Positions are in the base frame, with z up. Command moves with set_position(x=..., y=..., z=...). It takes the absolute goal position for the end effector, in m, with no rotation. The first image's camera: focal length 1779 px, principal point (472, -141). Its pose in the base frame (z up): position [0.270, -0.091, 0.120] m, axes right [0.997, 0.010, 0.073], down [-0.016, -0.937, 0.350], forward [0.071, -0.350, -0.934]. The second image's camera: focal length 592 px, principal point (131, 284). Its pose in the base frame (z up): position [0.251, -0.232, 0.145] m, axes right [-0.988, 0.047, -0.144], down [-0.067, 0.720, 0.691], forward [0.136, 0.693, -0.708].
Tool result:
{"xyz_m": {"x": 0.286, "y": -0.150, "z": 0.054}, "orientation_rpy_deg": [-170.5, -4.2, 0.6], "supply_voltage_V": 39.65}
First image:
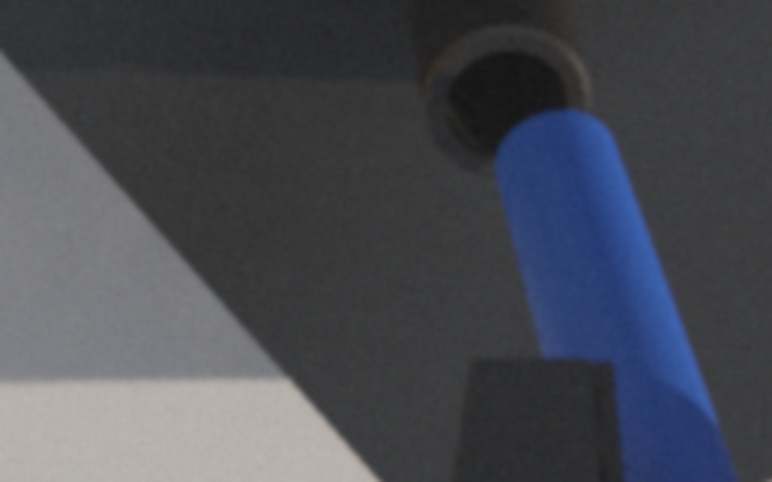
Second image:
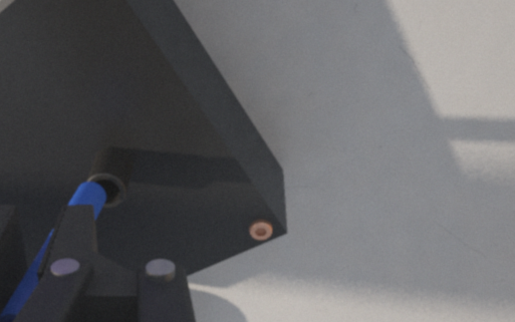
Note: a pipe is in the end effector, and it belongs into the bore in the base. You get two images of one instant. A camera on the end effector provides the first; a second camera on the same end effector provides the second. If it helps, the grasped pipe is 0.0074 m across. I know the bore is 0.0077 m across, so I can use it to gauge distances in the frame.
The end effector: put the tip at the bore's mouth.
set_position(x=0.283, y=-0.148, z=0.050)
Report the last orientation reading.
[-170.5, -4.2, 0.6]
